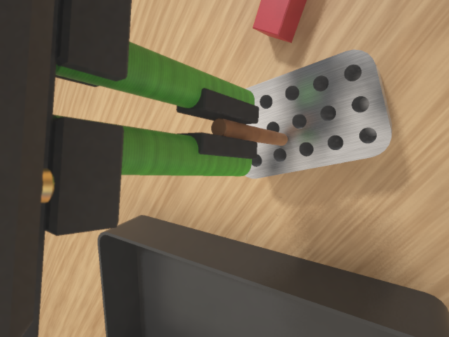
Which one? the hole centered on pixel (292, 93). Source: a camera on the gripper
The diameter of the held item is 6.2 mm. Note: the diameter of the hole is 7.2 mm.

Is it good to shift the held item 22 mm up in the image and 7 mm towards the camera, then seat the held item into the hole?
No. Swing the held item's rear end 10° down in the image, pivoting on its leading end. Then make that move, and push it straight in.
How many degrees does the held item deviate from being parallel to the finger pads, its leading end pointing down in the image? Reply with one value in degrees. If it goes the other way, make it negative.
-2
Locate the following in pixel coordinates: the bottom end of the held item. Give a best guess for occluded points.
(281, 139)
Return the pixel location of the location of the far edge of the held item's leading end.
(276, 140)
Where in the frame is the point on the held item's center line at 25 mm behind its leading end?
(261, 135)
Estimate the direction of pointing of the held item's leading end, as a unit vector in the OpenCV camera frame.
[0.49, 0.00, 0.87]
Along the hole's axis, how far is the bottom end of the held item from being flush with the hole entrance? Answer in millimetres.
2 mm
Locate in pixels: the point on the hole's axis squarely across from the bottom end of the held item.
(290, 93)
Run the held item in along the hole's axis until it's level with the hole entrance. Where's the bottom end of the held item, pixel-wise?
(283, 139)
